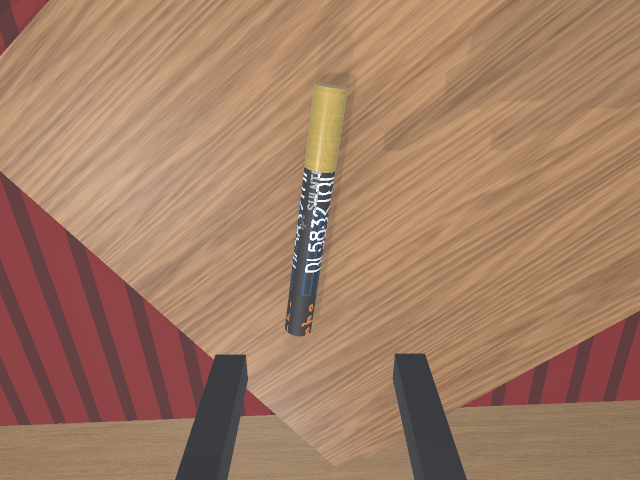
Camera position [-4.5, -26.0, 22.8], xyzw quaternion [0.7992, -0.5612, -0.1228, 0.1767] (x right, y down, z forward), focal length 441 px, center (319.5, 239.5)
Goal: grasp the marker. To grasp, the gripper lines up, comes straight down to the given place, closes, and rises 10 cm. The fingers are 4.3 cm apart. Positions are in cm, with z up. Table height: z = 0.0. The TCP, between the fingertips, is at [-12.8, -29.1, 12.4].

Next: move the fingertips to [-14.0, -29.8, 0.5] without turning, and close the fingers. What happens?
It's held firmly, and lifts cleanly.
